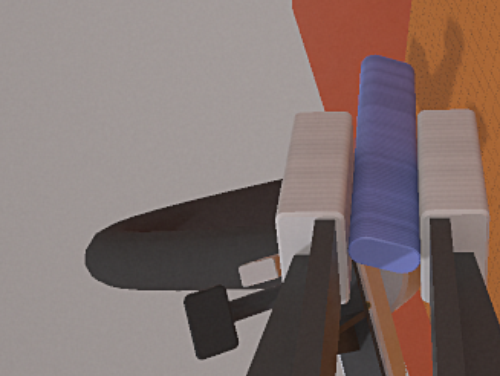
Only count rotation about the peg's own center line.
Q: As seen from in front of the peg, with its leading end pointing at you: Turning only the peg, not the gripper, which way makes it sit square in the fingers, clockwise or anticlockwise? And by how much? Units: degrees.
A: clockwise, 19°
